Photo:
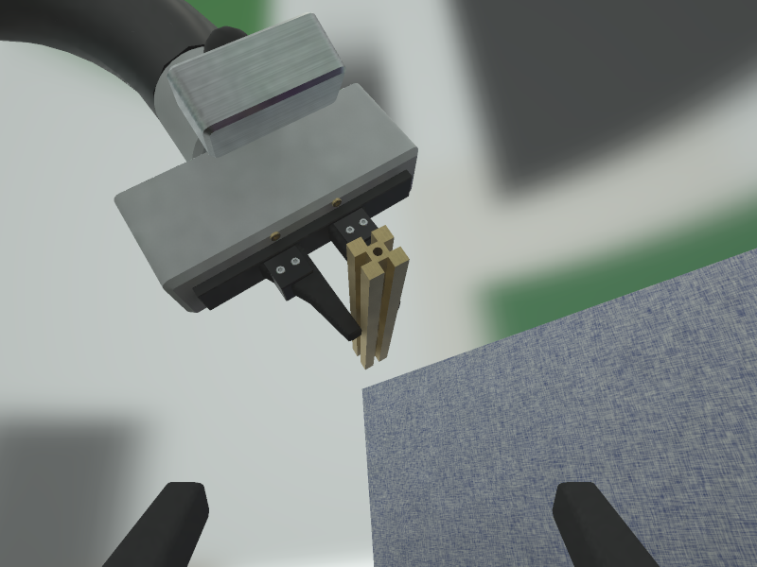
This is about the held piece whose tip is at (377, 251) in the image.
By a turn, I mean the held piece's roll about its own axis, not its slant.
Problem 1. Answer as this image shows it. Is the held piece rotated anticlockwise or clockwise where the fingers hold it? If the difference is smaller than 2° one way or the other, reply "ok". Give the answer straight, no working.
Clockwise
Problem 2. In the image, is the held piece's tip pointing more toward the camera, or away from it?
Toward
